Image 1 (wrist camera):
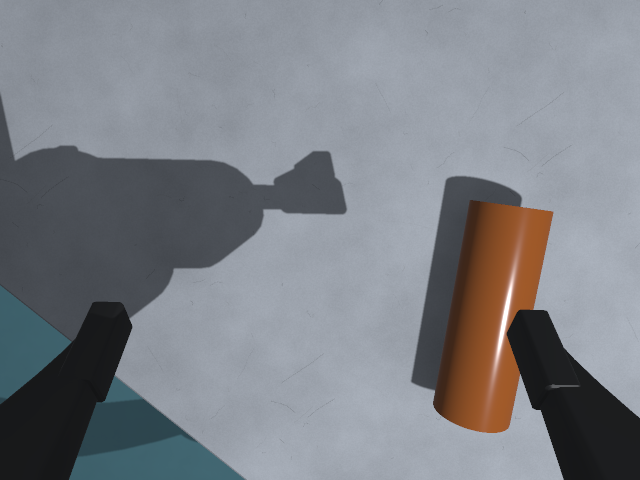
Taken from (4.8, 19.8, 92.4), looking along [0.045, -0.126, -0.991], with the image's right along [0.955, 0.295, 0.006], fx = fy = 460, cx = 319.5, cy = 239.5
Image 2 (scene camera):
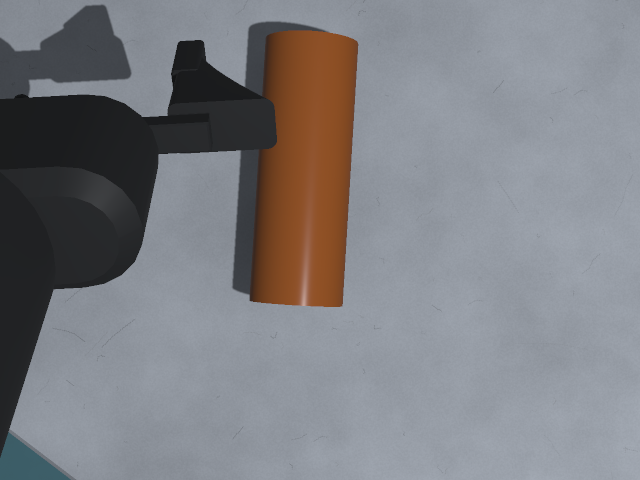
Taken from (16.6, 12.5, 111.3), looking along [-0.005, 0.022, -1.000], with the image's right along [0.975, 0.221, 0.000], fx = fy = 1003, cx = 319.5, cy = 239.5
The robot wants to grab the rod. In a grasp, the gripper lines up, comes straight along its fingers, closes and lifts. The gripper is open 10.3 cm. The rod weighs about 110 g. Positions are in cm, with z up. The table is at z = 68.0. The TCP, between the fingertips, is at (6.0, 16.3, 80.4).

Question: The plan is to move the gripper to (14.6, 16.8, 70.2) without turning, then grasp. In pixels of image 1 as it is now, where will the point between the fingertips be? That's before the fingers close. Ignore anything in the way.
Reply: (487, 295)

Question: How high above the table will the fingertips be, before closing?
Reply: 2.2 cm

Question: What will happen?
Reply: It's held firmly, and lifts cleanly.

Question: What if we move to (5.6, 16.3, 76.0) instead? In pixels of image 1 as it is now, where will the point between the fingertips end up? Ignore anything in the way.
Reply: (308, 278)

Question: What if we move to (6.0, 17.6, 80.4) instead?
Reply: (334, 274)
